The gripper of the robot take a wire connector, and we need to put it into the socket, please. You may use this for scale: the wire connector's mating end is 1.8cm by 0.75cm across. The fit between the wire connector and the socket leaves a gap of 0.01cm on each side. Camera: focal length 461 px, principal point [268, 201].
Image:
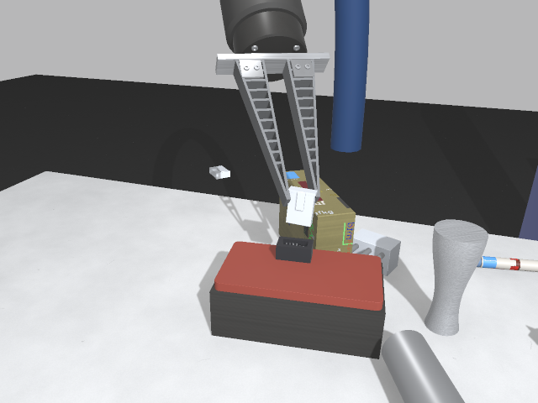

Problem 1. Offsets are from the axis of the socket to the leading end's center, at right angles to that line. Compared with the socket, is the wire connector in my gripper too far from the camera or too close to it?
It's too far from the camera.
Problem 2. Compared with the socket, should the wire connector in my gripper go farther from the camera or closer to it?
It should go closer to the camera.
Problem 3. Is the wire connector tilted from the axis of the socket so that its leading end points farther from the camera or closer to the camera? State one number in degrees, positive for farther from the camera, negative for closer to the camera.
-4
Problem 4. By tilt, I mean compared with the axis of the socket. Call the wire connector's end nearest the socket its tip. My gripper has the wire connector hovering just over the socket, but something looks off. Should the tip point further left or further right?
Further right.
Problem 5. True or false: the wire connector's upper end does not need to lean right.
true
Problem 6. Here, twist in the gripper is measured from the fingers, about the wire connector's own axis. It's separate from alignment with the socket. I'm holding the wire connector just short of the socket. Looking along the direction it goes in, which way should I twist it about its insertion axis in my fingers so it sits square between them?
Counterclockwise
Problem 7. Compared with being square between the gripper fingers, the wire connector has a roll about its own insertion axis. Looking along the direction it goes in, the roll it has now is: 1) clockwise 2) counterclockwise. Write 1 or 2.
1
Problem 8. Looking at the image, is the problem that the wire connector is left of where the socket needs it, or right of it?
It's right of it.
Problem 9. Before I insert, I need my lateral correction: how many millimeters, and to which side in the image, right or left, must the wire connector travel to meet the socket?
2 mm, left
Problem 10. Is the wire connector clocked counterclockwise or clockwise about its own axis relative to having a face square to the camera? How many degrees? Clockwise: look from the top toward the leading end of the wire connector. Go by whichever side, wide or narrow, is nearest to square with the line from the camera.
Clockwise, 9 degrees
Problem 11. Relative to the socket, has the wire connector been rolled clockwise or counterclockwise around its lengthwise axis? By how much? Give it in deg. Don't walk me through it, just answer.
Clockwise, 4 degrees
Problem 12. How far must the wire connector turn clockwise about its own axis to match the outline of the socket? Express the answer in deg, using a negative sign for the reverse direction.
-4
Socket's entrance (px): [295, 242]
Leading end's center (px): [299, 223]
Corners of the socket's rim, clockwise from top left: [283, 238], [308, 241], [307, 246], [281, 243]
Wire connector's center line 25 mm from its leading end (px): [302, 190]
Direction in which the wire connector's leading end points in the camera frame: [-0.09, 0.93, 0.35]
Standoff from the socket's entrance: 11 mm
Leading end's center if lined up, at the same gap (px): [295, 229]
